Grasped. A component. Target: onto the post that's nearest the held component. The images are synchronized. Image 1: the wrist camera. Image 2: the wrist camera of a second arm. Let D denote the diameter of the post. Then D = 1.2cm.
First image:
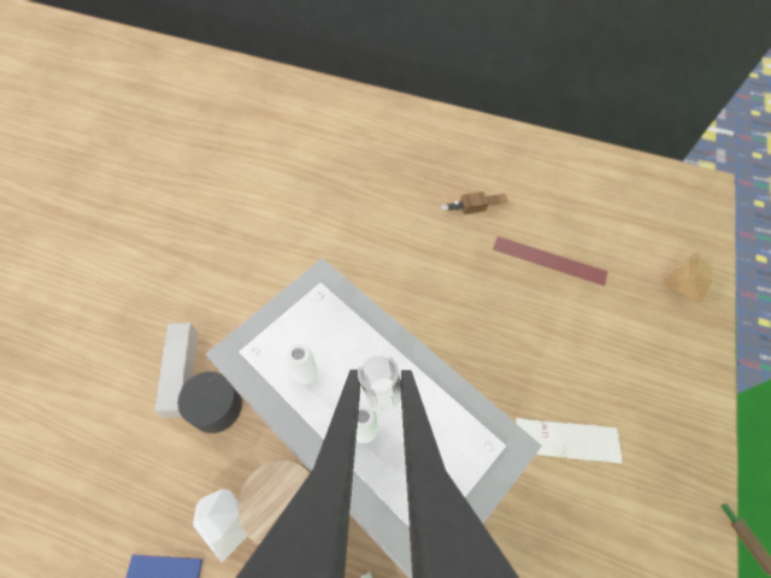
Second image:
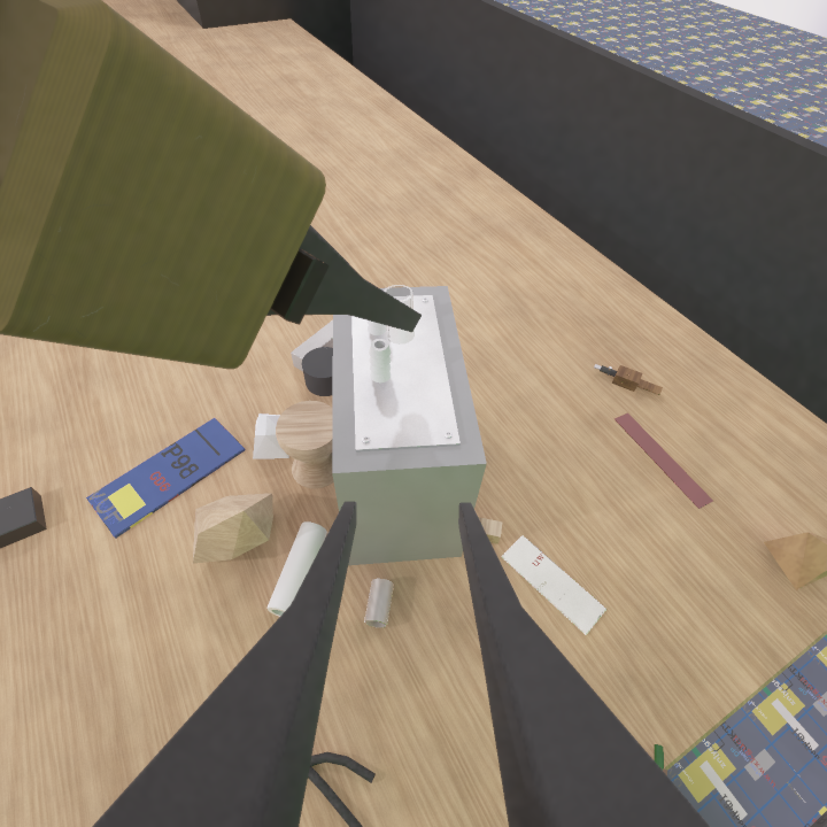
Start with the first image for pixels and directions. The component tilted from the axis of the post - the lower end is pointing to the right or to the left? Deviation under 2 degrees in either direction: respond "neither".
Right
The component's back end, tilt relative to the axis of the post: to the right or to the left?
Left
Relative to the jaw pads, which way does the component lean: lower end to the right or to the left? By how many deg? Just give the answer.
Right, 5 degrees
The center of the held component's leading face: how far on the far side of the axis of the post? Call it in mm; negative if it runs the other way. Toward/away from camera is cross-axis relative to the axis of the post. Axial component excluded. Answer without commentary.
6.7
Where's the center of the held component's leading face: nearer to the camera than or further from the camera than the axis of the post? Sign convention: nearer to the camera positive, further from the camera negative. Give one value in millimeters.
-6.7
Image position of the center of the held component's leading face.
[384, 393]
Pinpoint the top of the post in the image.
[362, 416]
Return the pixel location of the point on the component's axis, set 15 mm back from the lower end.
[380, 382]
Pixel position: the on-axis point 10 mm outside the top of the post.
[361, 409]
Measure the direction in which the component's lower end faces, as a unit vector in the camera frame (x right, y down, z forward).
[0.08, 0.48, 0.87]
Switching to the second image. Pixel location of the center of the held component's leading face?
[400, 335]
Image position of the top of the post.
[379, 344]
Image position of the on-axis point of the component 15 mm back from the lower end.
[399, 312]
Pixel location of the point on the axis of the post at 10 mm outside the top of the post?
[379, 330]
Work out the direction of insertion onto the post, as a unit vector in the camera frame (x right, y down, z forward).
[-0.03, 0.62, 0.79]
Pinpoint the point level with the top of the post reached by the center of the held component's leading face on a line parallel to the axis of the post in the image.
[400, 345]
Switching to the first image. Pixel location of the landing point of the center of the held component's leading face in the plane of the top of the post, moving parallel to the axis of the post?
[383, 398]
